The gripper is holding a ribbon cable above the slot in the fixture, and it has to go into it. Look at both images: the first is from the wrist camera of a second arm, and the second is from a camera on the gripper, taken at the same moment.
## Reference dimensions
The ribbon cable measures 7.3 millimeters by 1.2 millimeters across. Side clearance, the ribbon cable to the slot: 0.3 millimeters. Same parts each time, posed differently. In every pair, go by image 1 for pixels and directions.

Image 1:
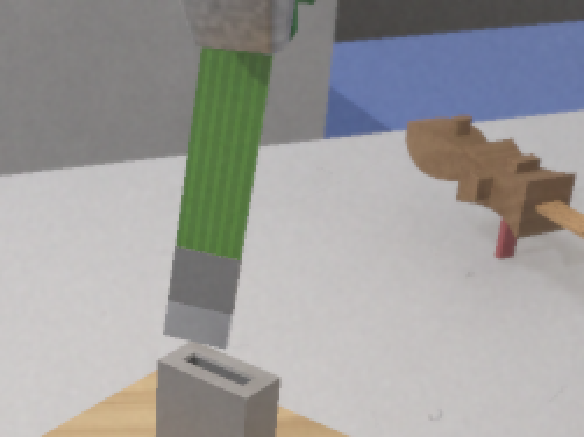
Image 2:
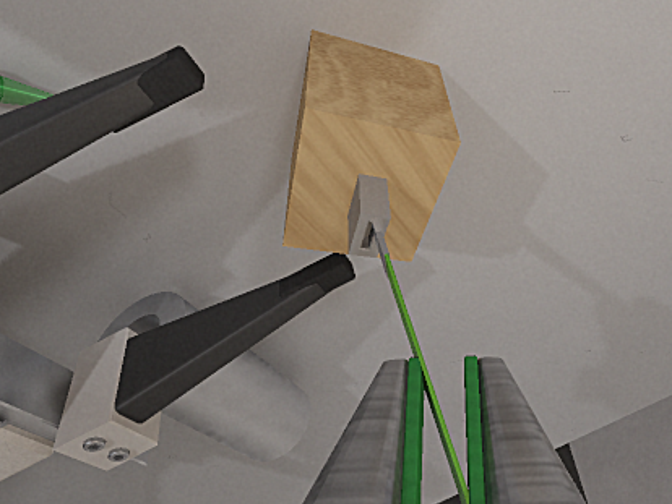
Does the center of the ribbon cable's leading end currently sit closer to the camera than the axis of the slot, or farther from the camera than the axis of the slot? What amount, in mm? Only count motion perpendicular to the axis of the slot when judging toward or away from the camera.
Farther, 2.7 mm

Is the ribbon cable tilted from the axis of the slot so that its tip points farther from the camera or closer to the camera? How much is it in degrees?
Closer, 9 degrees

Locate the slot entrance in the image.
(218, 368)

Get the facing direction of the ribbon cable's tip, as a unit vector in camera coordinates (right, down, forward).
[-0.13, 0.87, 0.48]

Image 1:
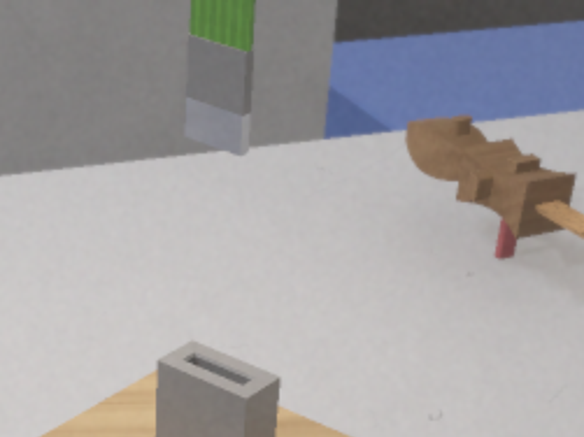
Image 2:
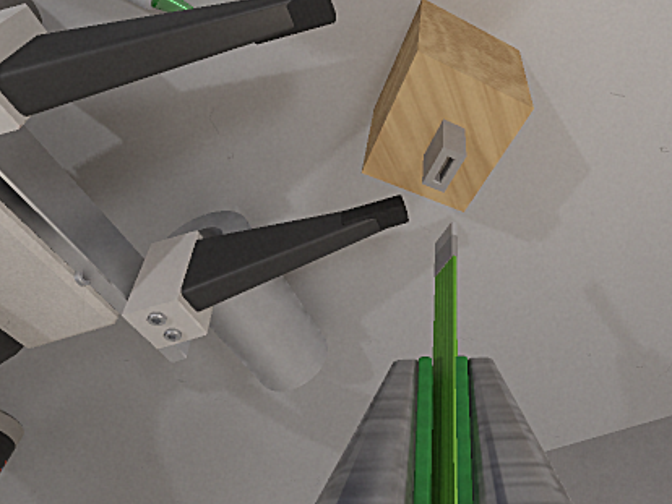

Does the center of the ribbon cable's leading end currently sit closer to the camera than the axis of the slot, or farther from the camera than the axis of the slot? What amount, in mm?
Farther, 0.8 mm

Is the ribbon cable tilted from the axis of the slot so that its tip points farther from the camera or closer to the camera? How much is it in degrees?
Farther, 1 degree

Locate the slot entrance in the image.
(218, 368)

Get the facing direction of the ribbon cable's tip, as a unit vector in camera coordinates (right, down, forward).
[-0.03, 0.79, 0.61]

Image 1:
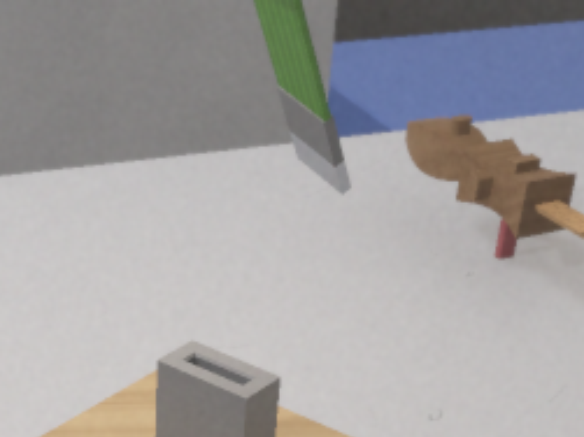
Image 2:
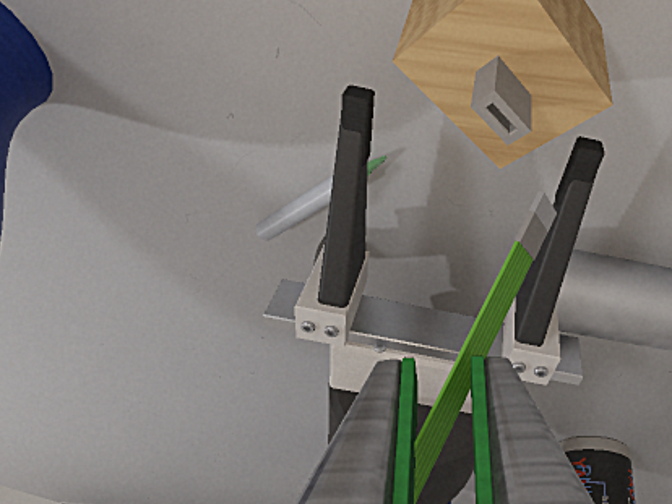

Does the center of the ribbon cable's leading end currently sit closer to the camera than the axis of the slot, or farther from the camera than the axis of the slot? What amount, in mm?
Farther, 1.6 mm

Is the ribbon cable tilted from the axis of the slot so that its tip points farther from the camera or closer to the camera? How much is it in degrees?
Farther, 27 degrees

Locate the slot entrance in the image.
(218, 368)

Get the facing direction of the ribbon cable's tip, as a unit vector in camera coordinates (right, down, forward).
[0.28, 0.44, 0.86]

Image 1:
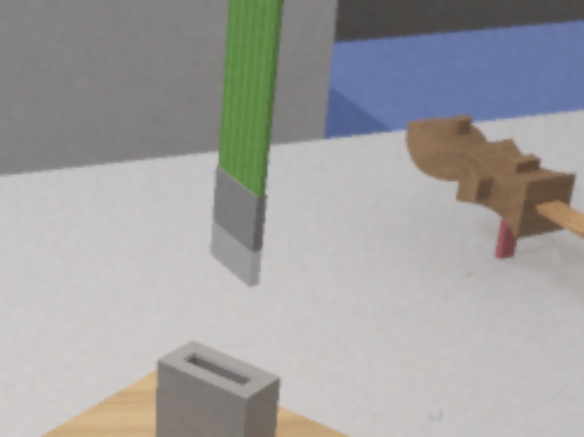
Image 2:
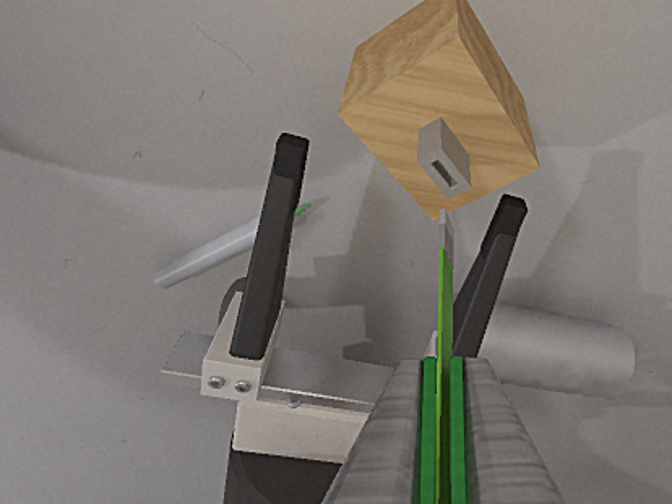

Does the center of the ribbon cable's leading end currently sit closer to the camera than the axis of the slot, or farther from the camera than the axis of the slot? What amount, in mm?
Closer, 1.8 mm

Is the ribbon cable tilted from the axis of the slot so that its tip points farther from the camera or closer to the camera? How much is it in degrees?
Farther, 6 degrees

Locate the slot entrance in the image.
(218, 368)

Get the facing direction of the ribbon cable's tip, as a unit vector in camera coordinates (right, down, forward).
[-0.04, 0.72, 0.69]

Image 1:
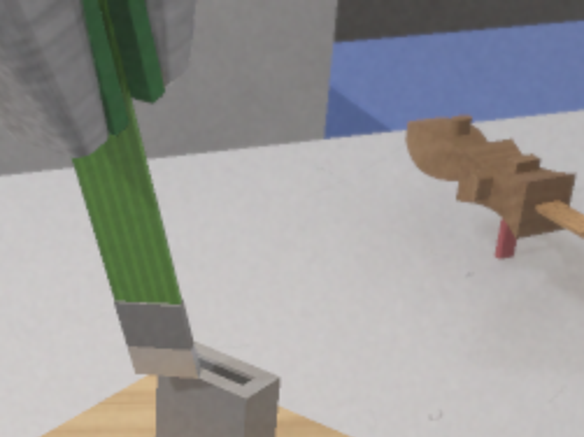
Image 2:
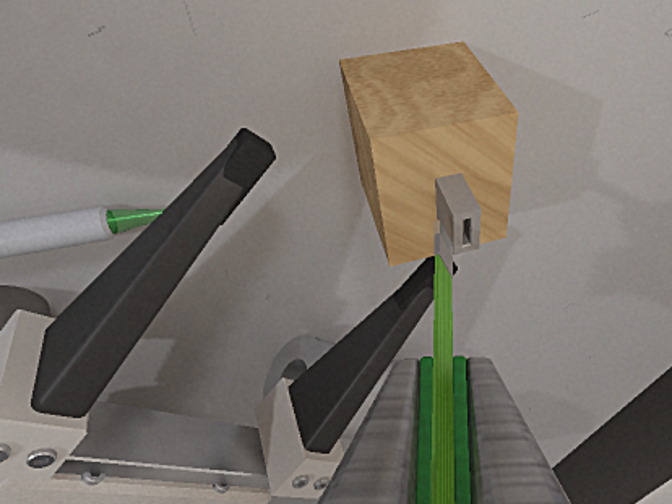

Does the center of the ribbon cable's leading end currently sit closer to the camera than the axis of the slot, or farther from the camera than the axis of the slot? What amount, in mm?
Closer, 2.8 mm

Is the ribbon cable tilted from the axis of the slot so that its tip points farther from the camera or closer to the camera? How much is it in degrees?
Farther, 13 degrees

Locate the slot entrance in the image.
(218, 368)

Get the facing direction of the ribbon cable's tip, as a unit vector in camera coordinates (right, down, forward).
[0.20, 0.63, 0.75]
